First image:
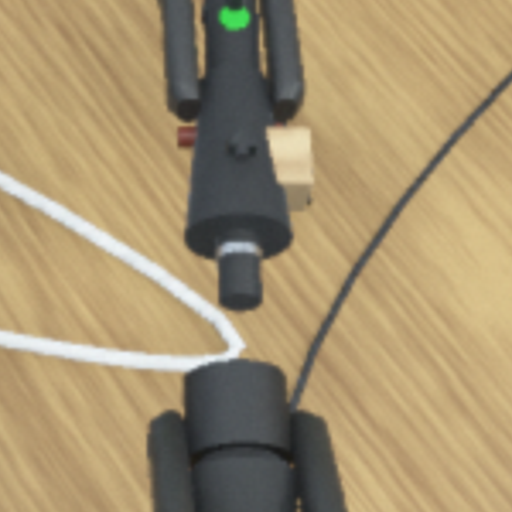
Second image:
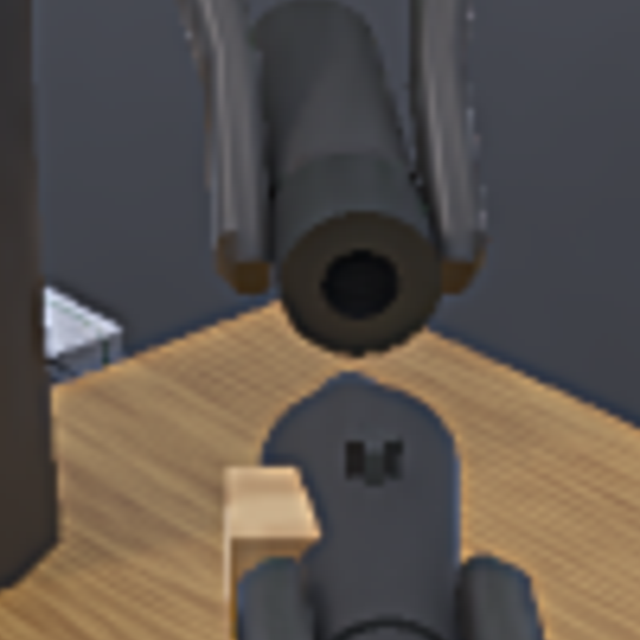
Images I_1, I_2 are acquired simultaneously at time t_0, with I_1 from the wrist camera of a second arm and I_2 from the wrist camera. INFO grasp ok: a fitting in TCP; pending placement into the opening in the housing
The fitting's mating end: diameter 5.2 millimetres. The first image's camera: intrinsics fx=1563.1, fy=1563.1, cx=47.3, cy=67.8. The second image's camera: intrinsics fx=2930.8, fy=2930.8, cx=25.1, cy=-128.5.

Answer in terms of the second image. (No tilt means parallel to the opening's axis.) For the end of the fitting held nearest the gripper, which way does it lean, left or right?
left

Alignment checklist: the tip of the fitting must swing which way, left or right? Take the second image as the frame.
left

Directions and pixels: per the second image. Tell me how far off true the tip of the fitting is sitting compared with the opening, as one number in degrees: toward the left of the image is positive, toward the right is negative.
-2°

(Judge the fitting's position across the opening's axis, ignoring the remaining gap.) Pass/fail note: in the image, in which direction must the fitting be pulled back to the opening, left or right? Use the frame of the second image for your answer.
Right

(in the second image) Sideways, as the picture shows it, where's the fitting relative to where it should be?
Too far left

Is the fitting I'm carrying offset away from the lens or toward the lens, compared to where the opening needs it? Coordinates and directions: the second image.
It's offset away from the lens.
